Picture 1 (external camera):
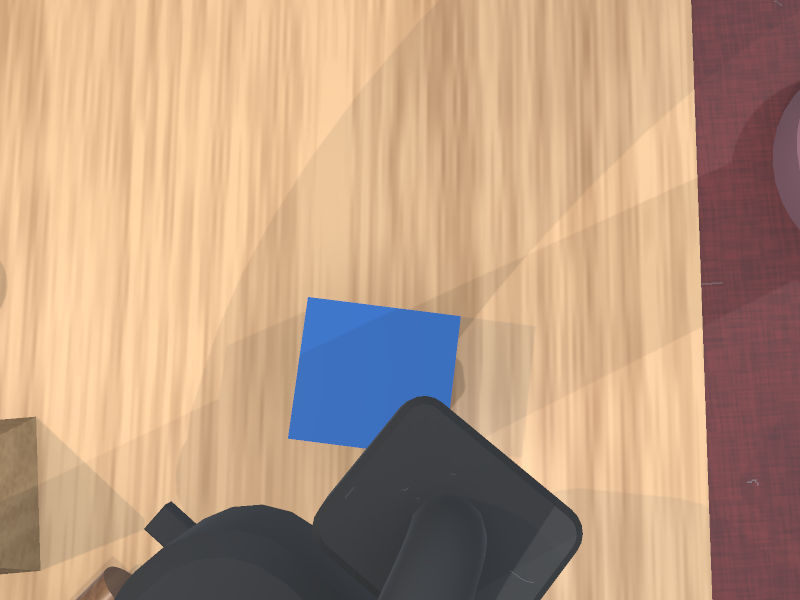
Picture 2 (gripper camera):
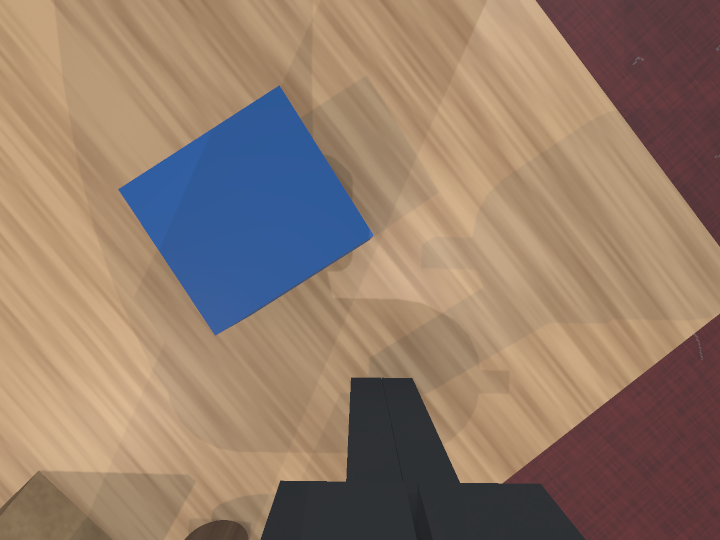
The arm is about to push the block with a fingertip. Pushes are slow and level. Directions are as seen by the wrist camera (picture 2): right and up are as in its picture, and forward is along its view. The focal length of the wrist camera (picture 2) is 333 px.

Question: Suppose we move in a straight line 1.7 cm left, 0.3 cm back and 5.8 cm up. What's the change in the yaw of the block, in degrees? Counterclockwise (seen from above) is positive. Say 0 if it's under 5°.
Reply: 21
